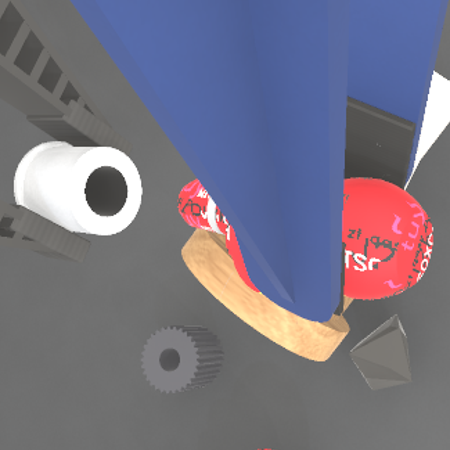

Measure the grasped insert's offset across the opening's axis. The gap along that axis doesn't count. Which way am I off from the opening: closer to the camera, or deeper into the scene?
Deeper into the scene.
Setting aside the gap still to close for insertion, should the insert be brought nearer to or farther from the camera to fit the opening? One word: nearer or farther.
nearer
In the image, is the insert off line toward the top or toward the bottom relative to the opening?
Toward the bottom
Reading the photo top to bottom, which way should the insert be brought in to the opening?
Toward the top
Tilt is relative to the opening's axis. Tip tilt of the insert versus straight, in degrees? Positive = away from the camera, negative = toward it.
+3°
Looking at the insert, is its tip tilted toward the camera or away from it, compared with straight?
away
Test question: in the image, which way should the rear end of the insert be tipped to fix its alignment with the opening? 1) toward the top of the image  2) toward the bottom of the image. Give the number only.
1
